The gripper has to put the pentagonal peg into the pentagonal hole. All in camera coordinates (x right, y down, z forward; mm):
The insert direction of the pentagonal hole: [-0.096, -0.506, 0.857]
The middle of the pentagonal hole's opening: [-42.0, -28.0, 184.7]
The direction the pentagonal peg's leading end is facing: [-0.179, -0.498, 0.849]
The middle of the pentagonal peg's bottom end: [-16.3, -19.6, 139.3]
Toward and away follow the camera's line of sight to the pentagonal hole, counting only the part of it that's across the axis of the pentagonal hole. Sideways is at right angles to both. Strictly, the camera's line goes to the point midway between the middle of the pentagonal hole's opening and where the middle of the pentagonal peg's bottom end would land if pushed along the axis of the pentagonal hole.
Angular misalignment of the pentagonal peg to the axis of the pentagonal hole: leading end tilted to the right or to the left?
Left

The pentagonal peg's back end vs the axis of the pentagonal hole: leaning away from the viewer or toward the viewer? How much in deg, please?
Toward, 1°

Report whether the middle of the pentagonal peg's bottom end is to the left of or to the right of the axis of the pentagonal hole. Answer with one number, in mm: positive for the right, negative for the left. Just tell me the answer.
17

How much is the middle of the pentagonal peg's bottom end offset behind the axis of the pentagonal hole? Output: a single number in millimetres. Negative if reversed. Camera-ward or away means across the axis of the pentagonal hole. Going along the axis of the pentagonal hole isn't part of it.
-20
